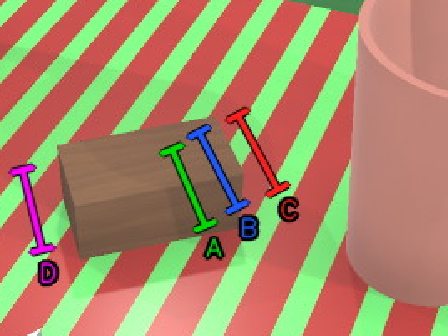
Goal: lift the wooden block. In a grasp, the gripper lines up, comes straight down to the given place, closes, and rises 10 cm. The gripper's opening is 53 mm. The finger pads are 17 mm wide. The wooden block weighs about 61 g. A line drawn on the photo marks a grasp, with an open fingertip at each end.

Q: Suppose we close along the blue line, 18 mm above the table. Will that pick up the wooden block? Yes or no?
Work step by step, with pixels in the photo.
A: Open fingertips: (198, 132) and (237, 206)
Way in: clear.
The fingers overlap it by 15 mm from their tips.
Width at the pads: 39 mm
Once gripped, the pads press on it head-on.
Weight: about 61 g
Center of mass: (148, 187), 33 mm horizontally from the middle of where it's gripped
The pads can hold that.
Answer: Yes
